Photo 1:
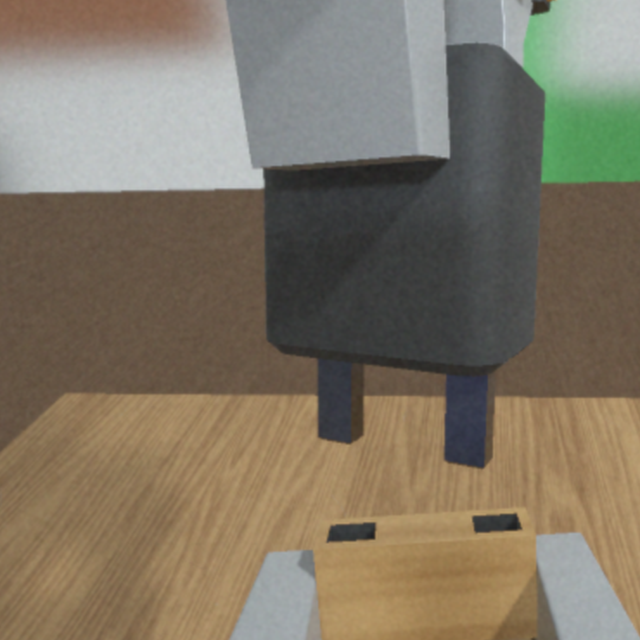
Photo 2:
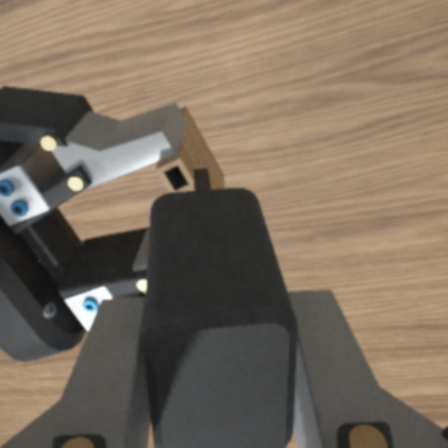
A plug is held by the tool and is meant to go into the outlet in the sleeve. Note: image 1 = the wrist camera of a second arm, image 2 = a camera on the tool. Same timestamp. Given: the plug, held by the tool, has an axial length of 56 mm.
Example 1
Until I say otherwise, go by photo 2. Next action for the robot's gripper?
Tilt the plug's back end 4° left and 2° to the near side, pivoting on its tip. Roll it 25° counterclockwise, as seen from its back end. Move the plug 2.6 mm left and 4.8 mm to the far side. Then slide it straight in.
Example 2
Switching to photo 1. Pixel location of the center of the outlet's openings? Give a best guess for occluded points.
[424, 527]
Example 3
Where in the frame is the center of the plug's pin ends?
[401, 450]
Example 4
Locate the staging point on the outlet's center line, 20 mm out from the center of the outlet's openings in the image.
[418, 402]
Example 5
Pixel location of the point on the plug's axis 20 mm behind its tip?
[403, 323]
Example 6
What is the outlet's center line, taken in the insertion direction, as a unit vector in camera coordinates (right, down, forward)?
[0.04, 0.98, 0.18]
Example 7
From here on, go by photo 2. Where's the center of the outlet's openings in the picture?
[193, 207]
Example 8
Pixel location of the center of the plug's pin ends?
[202, 212]
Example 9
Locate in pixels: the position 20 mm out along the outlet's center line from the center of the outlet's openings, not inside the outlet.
[192, 247]
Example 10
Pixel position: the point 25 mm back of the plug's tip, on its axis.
[209, 275]
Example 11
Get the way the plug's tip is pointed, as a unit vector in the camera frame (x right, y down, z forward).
[-0.09, -0.36, 0.93]
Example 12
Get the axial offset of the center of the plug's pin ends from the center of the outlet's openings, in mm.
10.7 mm
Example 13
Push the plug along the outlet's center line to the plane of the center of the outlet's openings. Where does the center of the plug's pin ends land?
[202, 193]
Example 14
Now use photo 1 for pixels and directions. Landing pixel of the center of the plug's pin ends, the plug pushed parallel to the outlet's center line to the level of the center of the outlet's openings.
[405, 513]
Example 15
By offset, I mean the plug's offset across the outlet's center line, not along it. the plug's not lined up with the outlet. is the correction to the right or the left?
to the right
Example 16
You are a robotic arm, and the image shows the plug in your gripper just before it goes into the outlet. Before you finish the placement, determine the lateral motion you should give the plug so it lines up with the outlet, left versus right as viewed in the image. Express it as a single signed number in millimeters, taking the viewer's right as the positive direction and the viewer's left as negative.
+2.9 mm
